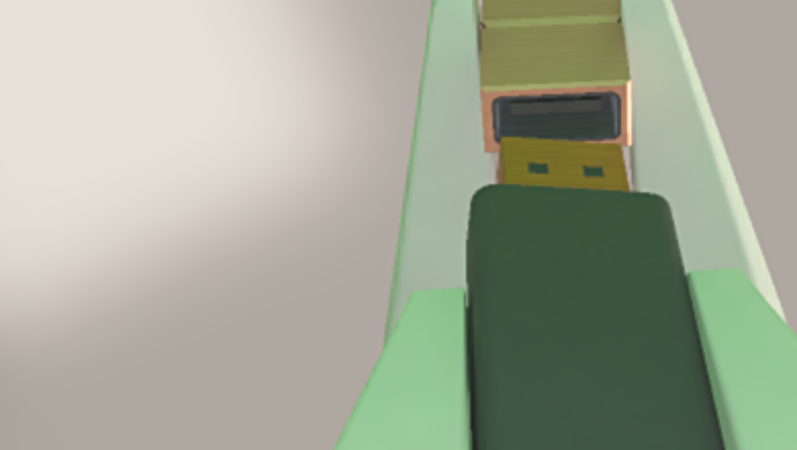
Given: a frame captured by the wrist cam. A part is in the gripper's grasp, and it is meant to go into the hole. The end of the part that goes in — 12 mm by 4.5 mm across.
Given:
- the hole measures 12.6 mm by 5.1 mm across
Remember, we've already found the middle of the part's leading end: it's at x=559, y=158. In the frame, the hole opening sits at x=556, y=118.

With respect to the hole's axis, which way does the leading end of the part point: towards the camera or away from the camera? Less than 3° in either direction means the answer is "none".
none
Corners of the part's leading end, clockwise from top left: x=500, y=134, x=622, y=142, x=616, y=181, x=496, y=173
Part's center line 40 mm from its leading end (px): x=593, y=434
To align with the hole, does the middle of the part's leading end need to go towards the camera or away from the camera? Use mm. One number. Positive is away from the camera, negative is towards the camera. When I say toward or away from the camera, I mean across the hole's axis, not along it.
1.9
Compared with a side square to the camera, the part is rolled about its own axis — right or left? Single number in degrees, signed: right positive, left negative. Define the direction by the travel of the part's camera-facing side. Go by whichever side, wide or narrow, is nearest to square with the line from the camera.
13
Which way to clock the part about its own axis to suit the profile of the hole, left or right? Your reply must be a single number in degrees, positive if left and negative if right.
9
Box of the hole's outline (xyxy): [495, 94, 617, 141]
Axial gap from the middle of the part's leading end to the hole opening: 10.5 mm
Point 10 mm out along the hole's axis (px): x=559, y=171
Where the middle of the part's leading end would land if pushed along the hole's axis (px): x=556, y=102
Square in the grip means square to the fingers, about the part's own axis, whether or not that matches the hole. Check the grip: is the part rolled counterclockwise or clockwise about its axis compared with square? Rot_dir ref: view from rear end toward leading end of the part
Clockwise
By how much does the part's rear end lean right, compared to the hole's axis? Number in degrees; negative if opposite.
2
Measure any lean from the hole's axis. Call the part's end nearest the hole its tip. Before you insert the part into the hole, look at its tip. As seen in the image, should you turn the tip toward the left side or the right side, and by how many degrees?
The right side, 2 degrees
